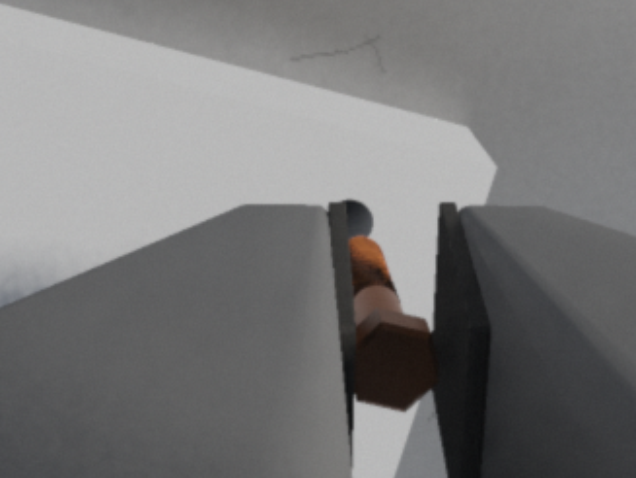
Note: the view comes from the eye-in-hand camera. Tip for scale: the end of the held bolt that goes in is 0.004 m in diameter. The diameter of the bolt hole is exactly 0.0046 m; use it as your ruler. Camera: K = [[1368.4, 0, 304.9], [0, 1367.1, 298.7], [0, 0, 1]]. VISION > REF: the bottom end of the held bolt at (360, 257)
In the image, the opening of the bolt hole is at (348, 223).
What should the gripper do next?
It's lined up and straight, so push it straight in.
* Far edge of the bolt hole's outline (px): (355, 245)
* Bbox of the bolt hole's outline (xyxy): [324, 199, 373, 246]
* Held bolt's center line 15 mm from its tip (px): (379, 320)
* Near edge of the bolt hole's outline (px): (341, 200)
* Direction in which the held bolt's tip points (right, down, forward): [-0.06, -0.35, 0.94]
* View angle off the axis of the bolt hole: 18 deg
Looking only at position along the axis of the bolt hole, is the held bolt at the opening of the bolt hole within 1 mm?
No
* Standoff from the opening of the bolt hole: 10.8 mm
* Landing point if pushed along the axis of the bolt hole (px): (348, 220)
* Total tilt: 0 deg
